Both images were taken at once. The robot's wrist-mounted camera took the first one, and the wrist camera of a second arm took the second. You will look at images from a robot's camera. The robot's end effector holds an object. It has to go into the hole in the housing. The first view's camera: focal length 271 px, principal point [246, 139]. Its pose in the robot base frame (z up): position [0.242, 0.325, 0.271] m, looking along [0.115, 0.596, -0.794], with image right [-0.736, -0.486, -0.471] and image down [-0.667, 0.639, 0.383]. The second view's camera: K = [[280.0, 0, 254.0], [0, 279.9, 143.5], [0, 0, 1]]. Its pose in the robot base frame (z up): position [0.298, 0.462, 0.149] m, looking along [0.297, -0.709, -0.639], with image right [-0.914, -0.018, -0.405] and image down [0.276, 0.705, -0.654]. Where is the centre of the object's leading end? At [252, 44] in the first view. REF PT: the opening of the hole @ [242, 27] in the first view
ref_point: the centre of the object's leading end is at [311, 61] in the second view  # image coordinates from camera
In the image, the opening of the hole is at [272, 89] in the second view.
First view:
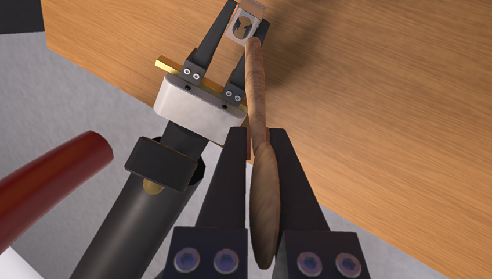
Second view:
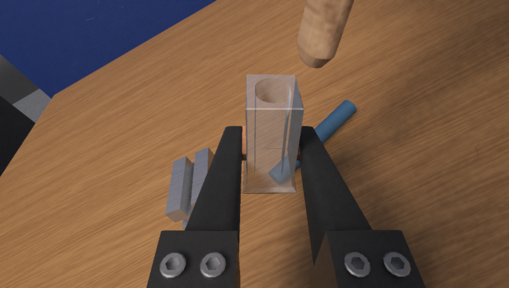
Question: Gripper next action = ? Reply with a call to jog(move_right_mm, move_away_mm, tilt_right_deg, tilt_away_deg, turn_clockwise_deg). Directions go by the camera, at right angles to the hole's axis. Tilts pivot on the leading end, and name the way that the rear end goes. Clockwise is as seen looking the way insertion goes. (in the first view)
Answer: jog(-9.9, -4.0, -7, -1, 17)

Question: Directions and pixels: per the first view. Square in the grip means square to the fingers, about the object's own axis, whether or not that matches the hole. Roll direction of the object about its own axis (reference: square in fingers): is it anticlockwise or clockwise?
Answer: Clockwise
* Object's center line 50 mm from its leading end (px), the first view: [254, 81]
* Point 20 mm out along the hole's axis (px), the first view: [238, 36]
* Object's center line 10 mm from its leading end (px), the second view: [321, 26]
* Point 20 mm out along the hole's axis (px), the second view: [276, 25]
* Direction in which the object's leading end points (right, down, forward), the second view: [-0.14, 0.73, 0.67]
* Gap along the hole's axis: 10.9 mm
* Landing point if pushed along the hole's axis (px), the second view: [306, 94]
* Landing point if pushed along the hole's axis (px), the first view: [253, 39]
